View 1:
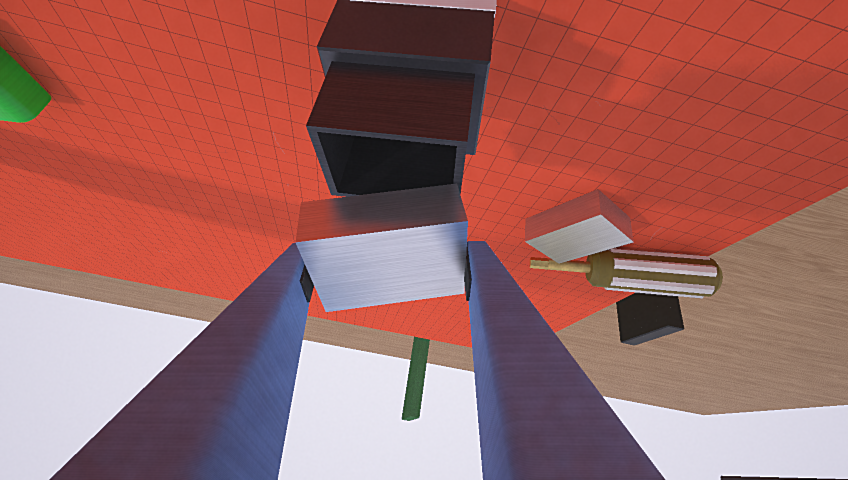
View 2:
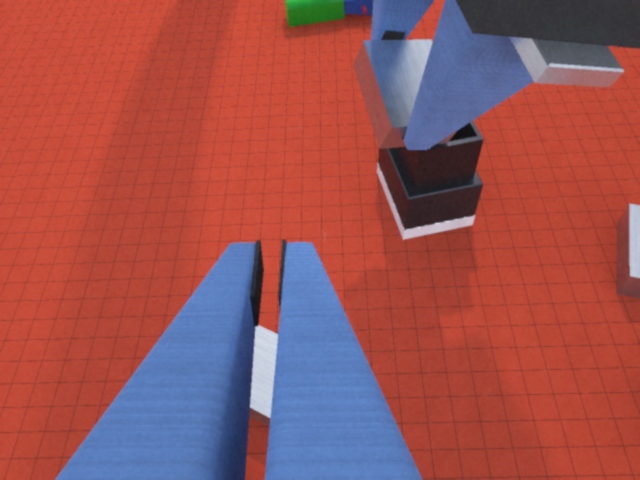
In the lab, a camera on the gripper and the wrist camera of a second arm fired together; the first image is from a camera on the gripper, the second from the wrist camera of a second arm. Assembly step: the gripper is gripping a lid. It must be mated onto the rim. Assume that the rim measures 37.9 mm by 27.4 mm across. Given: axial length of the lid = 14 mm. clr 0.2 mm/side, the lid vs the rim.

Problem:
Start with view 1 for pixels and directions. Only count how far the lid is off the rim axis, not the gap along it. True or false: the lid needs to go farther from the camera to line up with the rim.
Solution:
False

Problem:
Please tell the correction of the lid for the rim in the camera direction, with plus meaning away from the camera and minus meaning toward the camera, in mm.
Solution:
-16.1 mm

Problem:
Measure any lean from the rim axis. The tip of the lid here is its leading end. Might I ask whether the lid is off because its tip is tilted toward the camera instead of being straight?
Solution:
No

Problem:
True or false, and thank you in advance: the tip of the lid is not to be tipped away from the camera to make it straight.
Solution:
True

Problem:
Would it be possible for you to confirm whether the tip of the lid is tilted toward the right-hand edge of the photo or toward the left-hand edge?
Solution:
It is tilted toward the left-hand edge.

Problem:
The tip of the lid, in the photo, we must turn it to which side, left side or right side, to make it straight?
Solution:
right

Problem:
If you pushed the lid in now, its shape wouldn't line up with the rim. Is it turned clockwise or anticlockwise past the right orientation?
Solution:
It's turned anticlockwise past it.

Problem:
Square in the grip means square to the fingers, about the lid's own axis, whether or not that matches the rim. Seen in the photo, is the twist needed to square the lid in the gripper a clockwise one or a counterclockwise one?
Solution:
It's a clockwise twist.

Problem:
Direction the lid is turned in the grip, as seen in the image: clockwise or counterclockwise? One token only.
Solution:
counterclockwise

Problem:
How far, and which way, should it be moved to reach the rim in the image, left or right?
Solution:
2.6 mm left

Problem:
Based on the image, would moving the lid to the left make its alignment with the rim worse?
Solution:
No

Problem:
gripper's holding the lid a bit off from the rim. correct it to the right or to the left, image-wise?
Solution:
to the left
